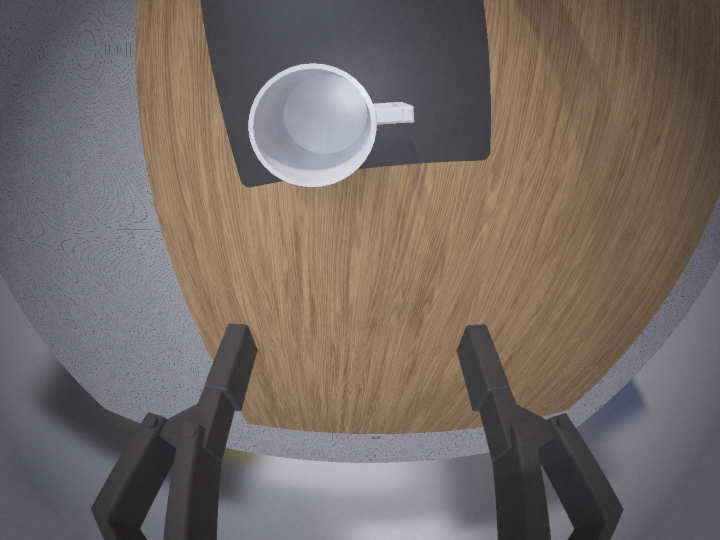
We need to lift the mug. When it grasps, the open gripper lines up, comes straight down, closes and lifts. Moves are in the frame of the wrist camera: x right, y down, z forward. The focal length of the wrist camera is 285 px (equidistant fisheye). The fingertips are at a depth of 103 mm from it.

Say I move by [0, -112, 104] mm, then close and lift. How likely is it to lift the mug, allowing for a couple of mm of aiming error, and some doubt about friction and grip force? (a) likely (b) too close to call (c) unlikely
b

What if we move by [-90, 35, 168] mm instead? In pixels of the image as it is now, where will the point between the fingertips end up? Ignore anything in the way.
[268, 331]

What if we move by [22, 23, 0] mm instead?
[413, 395]

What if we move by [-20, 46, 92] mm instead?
[331, 370]

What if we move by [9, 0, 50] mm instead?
[374, 318]

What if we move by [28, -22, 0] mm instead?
[432, 283]

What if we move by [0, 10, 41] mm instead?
[357, 339]

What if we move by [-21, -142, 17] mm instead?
[319, 53]

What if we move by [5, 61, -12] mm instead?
[368, 488]
